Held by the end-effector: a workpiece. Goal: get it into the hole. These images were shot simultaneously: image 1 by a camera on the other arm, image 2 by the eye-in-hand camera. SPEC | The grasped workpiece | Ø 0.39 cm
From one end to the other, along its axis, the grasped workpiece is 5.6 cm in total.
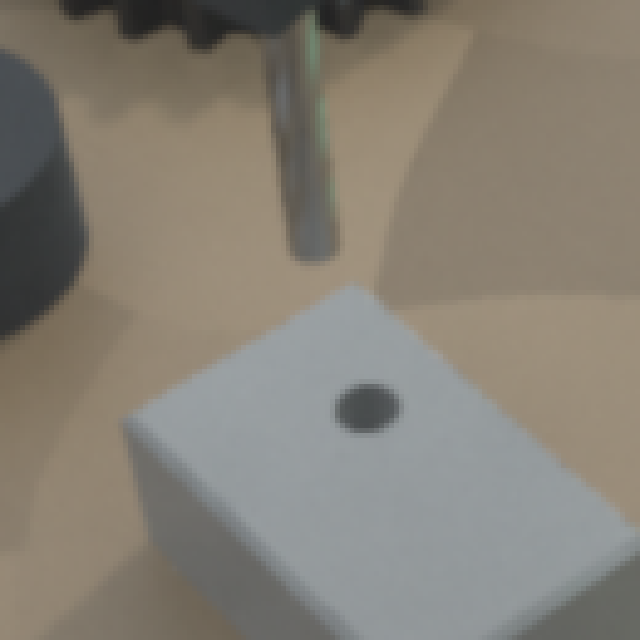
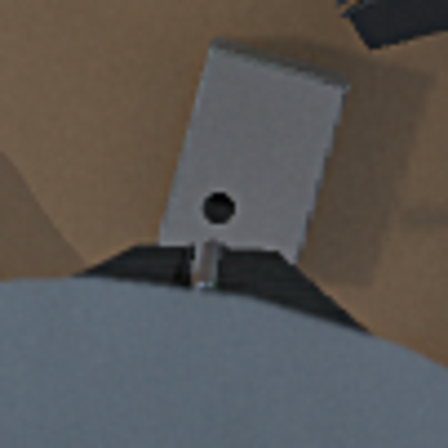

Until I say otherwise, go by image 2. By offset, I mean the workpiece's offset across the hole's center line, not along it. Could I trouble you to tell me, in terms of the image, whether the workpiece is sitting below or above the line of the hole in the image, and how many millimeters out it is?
Below, 3.2 mm
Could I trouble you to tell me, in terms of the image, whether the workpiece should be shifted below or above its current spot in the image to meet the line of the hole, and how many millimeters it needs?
Above, 3.2 mm
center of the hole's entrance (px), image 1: [367, 408]
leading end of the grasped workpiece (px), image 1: [315, 249]
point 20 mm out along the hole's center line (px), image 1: [340, 218]
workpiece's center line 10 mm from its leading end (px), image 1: [302, 147]
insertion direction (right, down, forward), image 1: [0.03, 0.65, 0.76]
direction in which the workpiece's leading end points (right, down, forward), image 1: [0.01, 0.65, 0.76]
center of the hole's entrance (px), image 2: [218, 208]
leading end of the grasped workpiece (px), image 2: [213, 252]
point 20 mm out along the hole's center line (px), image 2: [214, 238]
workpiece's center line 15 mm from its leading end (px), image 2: [209, 277]
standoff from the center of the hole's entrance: 15.0 mm
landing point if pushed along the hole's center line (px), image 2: [217, 228]
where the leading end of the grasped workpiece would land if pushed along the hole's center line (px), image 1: [336, 389]
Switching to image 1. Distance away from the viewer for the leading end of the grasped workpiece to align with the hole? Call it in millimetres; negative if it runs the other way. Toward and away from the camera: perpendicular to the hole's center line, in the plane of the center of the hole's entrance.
-2.4
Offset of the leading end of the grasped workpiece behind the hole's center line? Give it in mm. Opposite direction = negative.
2.4
